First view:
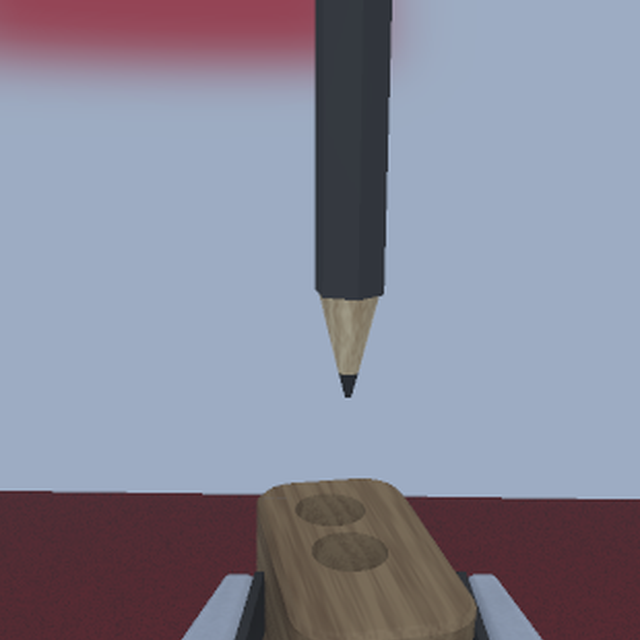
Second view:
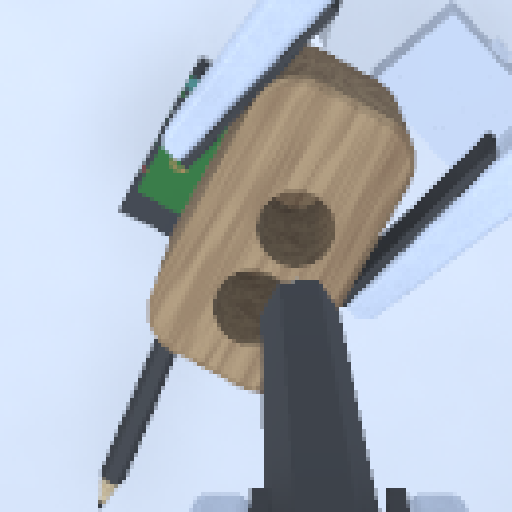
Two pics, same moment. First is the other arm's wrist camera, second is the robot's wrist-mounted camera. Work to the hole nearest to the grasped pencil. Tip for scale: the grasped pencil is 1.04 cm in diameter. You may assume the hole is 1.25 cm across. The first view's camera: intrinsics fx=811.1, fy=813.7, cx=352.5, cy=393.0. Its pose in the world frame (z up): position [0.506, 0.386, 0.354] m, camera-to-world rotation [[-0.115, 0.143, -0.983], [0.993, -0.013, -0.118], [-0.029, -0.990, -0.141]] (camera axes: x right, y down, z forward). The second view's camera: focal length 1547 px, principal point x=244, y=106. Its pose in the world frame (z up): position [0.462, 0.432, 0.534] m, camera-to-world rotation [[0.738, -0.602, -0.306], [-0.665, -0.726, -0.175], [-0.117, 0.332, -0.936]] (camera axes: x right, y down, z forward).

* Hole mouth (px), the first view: x=349, y=551
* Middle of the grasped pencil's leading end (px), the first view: x=348, y=396
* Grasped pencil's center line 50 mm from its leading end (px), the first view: x=352, y=37
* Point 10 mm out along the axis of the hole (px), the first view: x=352, y=494
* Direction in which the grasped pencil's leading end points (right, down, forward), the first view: [-0.01, 0.94, 0.35]
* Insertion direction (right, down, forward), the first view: [-0.04, 0.94, 0.32]
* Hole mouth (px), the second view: x=295, y=228
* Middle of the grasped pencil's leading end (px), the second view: x=296, y=281
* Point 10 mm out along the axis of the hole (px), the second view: x=295, y=244
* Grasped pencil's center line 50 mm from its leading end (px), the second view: x=309, y=400
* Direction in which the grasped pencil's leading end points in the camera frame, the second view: [0.00, -0.15, 0.99]
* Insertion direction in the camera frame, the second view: [0.04, -0.15, 0.99]
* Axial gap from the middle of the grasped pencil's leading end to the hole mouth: 26 mm
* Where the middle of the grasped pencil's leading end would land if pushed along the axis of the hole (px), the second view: x=297, y=238
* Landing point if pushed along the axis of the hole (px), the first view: x=342, y=547

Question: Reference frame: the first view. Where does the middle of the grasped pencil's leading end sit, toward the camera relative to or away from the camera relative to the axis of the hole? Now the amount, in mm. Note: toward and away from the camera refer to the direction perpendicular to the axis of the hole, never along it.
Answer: Away, 1 mm

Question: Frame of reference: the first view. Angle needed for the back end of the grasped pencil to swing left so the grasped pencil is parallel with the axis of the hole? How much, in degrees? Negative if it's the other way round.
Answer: -1

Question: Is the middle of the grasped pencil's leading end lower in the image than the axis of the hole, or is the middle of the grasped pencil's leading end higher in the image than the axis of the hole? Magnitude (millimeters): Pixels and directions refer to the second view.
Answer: Lower, 2 mm
